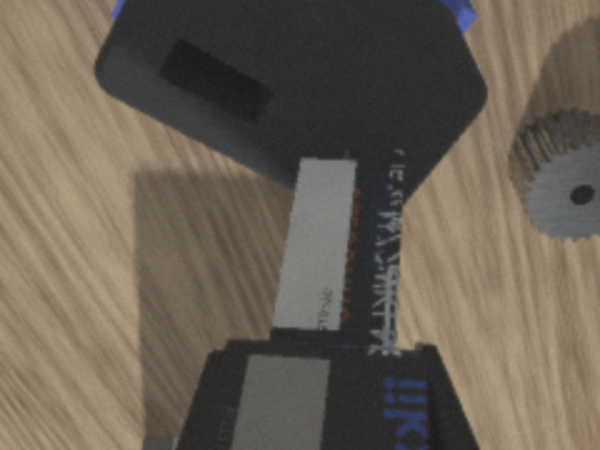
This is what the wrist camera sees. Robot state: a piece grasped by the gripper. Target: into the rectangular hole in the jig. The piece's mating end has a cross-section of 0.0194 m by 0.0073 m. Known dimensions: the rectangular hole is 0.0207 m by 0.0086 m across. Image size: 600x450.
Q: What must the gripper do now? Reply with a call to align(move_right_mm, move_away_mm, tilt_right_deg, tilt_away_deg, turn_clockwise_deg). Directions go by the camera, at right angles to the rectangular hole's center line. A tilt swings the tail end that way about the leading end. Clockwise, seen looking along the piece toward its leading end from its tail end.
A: align(-26.5, -13.1, 6, -11, 34)
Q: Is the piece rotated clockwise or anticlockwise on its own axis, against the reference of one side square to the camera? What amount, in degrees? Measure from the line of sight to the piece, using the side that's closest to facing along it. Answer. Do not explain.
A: 5 deg anticlockwise
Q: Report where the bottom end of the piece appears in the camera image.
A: (353, 164)
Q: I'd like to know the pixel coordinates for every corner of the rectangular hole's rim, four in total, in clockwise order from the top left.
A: (178, 37), (276, 92), (253, 127), (157, 74)
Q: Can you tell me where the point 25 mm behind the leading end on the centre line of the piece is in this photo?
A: (343, 259)
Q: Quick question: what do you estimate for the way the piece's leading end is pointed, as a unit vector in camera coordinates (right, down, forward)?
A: [0.11, -0.71, 0.69]
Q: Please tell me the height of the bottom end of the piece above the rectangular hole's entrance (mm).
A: 6.0
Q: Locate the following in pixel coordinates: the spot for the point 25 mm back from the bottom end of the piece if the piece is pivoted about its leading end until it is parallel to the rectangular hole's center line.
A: (361, 239)
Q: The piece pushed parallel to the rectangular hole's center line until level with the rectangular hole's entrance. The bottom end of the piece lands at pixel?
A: (351, 149)
